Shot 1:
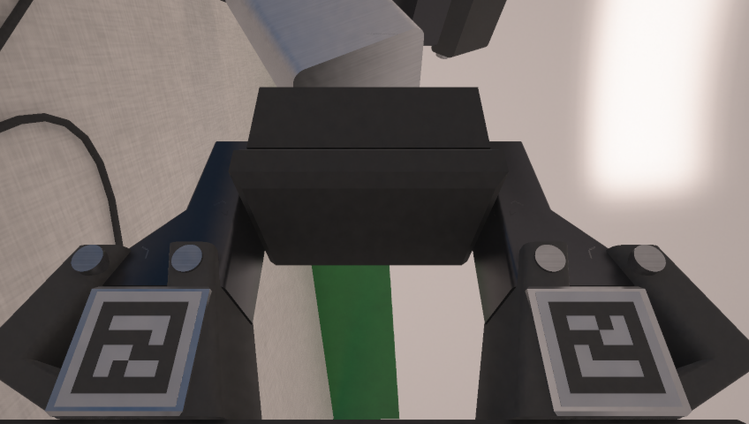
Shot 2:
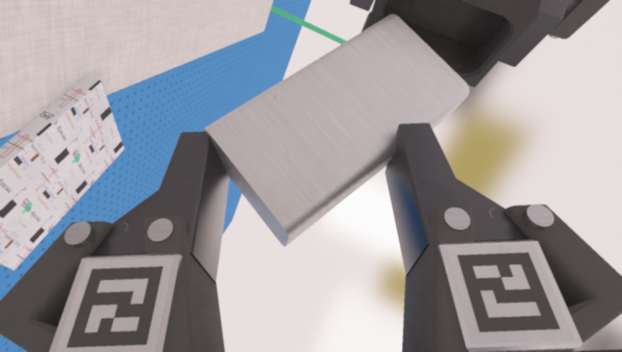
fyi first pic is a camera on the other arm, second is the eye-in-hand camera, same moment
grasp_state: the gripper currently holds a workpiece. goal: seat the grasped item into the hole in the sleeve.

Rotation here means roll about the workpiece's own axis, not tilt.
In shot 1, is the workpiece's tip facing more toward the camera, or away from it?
toward
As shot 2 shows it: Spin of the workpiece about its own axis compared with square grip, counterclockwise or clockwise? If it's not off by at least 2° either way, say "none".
clockwise
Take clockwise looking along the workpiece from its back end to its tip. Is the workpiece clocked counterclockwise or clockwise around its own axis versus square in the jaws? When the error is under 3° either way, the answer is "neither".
clockwise
